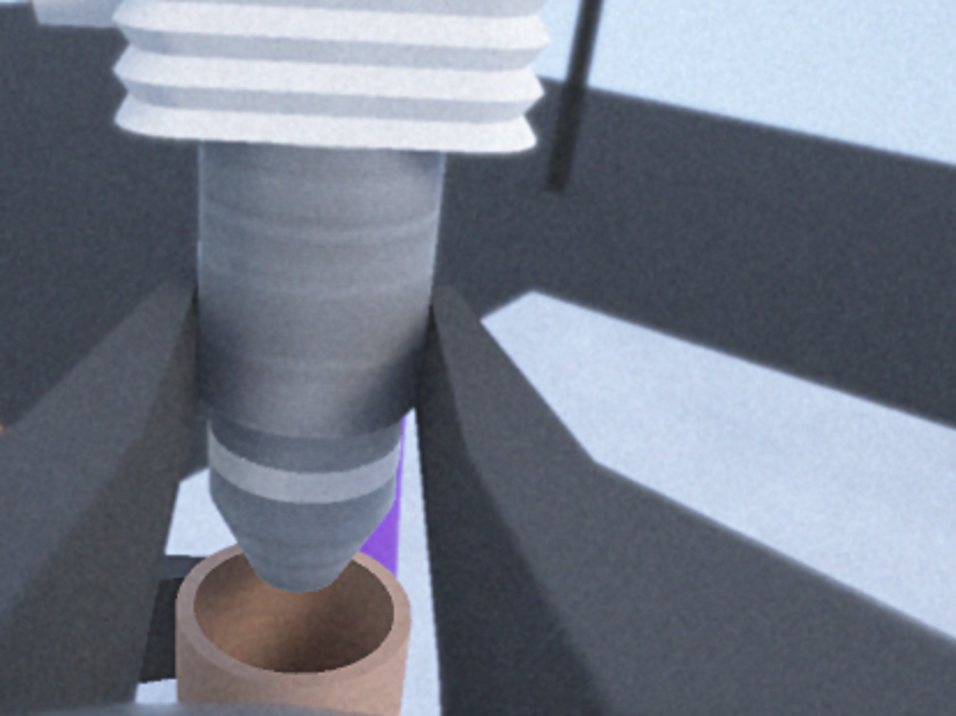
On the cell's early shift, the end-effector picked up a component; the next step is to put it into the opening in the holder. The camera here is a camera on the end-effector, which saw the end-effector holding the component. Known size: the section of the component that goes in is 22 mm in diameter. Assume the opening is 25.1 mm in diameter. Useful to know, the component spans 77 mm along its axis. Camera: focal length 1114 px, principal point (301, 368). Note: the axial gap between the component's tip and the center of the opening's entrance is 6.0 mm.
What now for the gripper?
It's lined up and straight, so push it straight in.
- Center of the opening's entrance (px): (294, 604)
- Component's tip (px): (296, 565)
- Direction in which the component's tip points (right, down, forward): [-0.05, 0.89, 0.45]
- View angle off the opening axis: 52°
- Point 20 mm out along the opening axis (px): (302, 467)
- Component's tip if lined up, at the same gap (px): (296, 565)
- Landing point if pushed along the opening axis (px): (294, 604)
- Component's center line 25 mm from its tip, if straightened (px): (308, 384)
